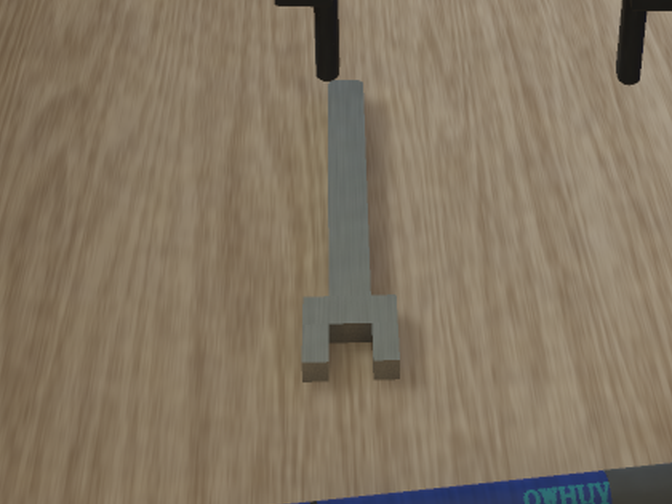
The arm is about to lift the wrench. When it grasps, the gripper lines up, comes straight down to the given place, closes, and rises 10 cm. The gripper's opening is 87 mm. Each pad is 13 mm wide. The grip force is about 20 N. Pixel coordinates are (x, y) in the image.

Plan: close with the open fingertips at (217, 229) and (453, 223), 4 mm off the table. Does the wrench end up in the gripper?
Yes.
